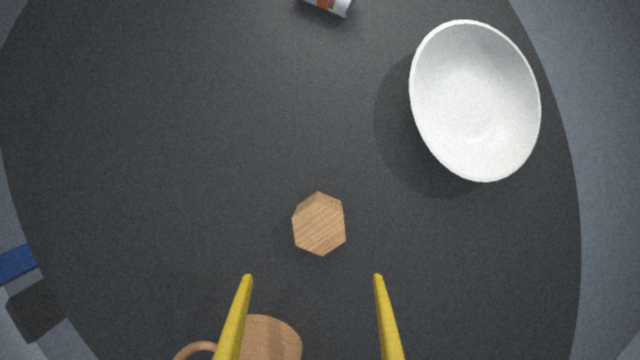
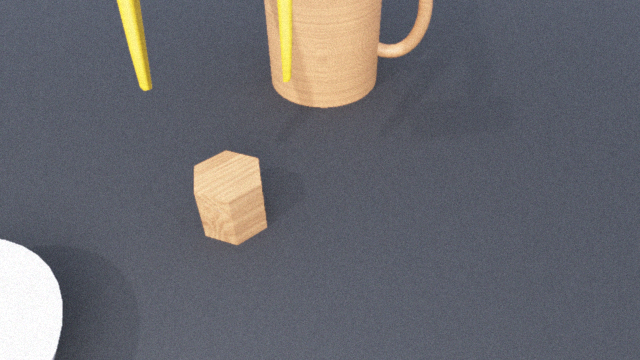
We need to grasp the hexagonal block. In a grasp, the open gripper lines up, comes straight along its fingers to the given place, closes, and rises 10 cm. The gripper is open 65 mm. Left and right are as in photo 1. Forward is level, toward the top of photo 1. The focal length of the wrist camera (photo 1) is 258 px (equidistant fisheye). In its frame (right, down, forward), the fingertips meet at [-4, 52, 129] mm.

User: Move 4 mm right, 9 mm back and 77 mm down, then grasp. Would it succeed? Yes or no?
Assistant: No

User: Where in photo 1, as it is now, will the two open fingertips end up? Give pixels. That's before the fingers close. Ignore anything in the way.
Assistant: [283, 240] and [362, 239]
